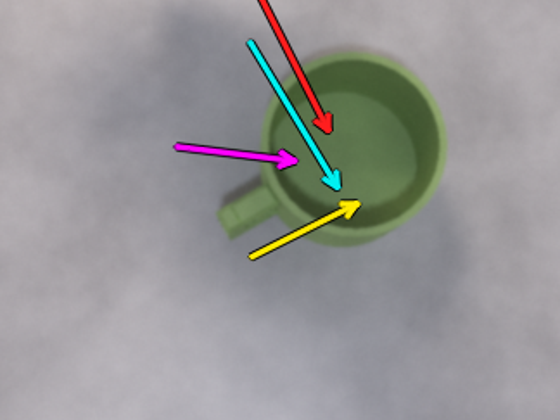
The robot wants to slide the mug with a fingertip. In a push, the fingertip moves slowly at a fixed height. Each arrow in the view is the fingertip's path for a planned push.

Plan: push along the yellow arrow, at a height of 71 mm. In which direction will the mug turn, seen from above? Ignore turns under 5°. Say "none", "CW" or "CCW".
CCW
